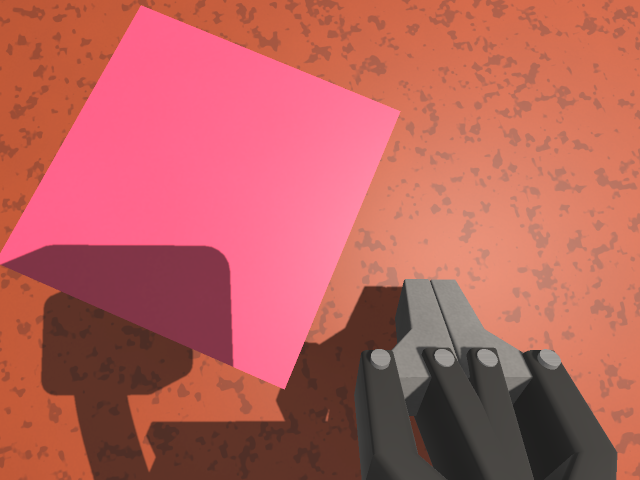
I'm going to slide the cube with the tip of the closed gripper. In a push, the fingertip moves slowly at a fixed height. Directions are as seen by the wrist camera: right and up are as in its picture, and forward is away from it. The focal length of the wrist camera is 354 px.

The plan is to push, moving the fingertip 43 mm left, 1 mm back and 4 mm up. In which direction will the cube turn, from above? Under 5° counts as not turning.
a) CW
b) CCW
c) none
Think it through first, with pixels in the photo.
The push goes from [423, 300] to [289, 287].
In the photo, it goes mostly left.
The center of mass is at [237, 215]. Projected to the push's height, it's at [246, 224].
The push's line passes below the center of mass.
Pushing left, below the center of mass, turns it clockwise.
Answer: a
